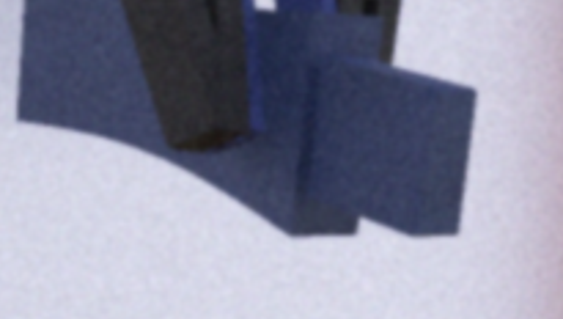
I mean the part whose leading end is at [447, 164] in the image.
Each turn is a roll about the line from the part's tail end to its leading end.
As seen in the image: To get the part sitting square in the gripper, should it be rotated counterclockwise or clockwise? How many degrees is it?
6 degrees clockwise
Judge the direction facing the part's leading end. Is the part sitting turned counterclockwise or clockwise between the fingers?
Counterclockwise
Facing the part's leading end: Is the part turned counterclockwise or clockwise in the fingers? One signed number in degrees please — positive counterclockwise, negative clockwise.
6
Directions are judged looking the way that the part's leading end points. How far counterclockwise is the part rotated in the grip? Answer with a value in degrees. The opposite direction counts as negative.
-6
